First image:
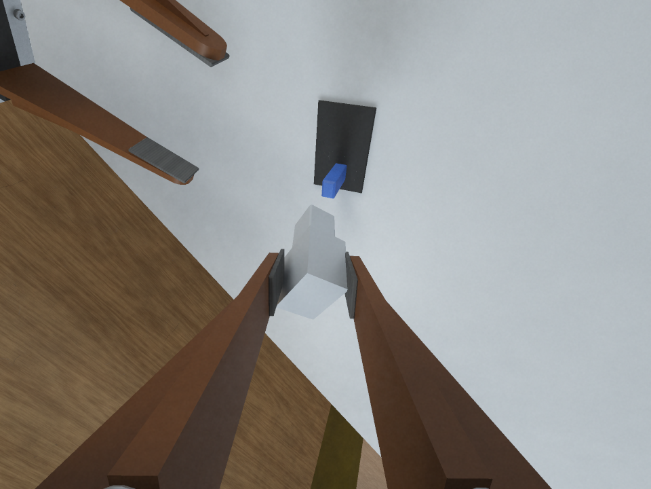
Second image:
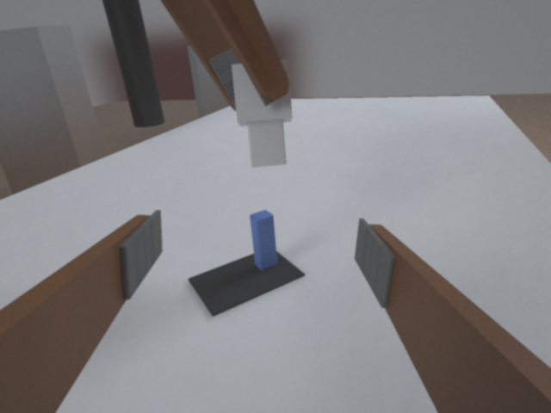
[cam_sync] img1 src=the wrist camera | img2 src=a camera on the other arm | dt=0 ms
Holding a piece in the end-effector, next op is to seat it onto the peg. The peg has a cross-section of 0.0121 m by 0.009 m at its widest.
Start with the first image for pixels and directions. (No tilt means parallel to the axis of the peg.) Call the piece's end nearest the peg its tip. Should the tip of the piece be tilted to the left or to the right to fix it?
The tip should be tilted to the right.
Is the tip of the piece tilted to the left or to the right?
The tip is tilted to the left.
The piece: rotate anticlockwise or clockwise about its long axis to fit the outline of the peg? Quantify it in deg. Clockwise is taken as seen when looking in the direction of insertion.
29.7° anticlockwise
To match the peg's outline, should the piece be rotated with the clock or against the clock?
against
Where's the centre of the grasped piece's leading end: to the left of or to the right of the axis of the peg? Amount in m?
0.001 m left
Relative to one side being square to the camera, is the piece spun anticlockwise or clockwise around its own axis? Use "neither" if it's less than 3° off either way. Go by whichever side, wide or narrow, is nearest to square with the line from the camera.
Clockwise
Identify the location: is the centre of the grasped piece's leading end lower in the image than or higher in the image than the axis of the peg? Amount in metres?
0.008 m lower
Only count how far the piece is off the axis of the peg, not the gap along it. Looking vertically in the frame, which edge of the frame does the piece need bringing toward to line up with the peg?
The top edge
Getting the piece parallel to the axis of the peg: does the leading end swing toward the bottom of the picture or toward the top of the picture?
Down
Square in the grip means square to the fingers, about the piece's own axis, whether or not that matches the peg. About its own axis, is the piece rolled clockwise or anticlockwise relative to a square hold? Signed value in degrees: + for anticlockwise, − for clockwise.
-29.7
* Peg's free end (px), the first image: (328, 190)
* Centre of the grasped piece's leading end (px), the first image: (314, 221)
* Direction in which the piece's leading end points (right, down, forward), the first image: [0.00, -0.70, 0.71]
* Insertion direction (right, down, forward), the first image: [0.27, -0.55, 0.79]
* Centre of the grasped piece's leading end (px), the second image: (269, 165)
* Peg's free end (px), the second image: (261, 213)
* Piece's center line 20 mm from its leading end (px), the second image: (266, 130)
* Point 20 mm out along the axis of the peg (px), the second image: (258, 182)
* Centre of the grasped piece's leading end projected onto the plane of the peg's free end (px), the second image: (273, 209)
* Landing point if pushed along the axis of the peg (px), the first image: (326, 201)
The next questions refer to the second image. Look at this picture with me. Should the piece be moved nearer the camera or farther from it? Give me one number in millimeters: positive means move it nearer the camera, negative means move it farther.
+4 mm
